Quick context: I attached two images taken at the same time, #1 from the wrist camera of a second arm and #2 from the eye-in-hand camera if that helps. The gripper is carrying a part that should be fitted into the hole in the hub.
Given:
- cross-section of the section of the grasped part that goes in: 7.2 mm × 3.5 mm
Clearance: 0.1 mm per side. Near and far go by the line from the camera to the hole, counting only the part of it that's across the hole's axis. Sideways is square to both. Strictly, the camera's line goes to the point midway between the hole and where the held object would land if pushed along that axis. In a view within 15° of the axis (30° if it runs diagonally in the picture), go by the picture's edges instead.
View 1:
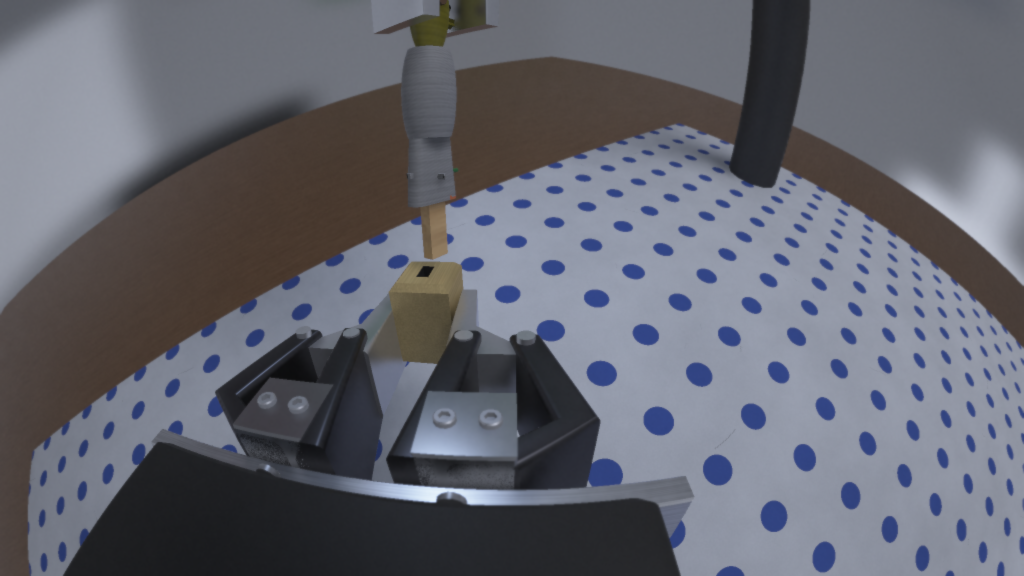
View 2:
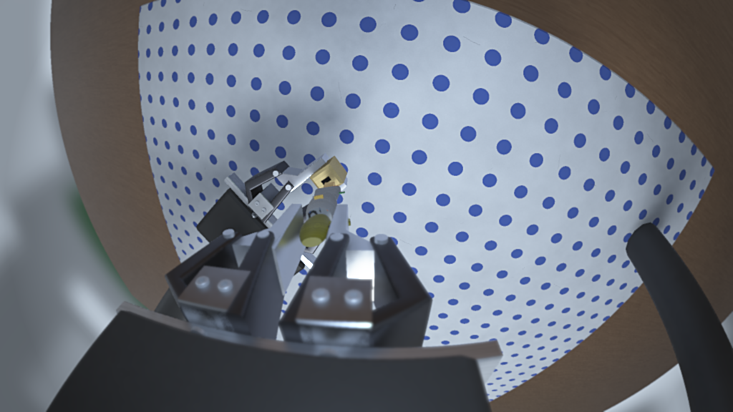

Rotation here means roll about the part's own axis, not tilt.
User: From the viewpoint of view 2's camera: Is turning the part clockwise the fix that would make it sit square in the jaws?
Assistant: Yes
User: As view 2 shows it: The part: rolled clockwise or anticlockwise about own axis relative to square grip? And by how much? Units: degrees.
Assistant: Anticlockwise, 9 deg
